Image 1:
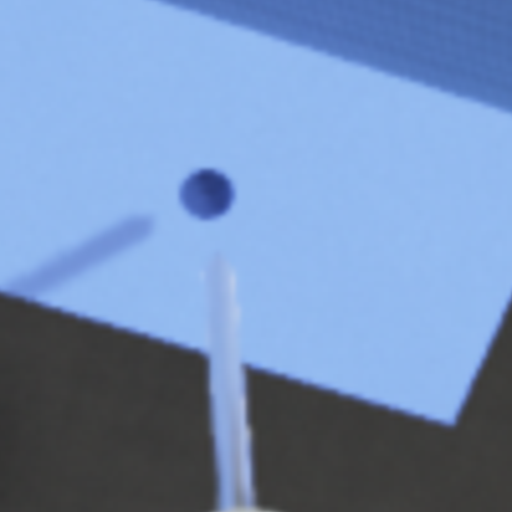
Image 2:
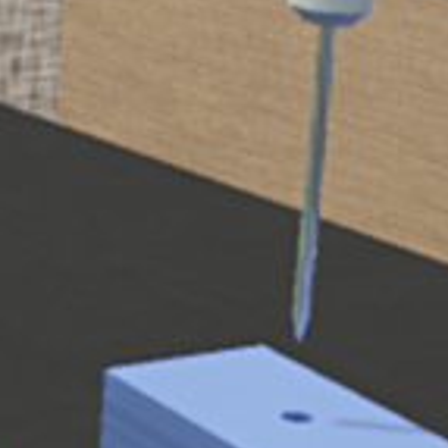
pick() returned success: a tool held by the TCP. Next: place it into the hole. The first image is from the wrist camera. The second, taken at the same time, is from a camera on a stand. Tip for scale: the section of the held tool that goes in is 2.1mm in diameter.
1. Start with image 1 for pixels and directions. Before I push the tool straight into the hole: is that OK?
Yes. It's lined up and straight, so guide it straight in.
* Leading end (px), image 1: [217, 252]
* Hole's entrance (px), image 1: [206, 194]
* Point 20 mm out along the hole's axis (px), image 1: [216, 326]
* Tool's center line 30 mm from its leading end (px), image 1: [233, 477]
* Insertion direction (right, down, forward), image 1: [-0.02, -0.55, 0.84]
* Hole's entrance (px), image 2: [296, 417]
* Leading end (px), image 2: [299, 339]
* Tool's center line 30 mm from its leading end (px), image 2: [321, 102]
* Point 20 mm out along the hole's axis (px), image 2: [311, 264]
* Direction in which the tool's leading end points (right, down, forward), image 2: [-0.07, 0.95, 0.32]
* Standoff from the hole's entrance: 10.3 mm
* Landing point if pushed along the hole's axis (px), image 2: [291, 417]
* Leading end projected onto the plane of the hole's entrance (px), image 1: [212, 187]
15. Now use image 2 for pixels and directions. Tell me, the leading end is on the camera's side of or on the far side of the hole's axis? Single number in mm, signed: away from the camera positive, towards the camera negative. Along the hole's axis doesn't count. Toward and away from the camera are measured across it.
-0.3
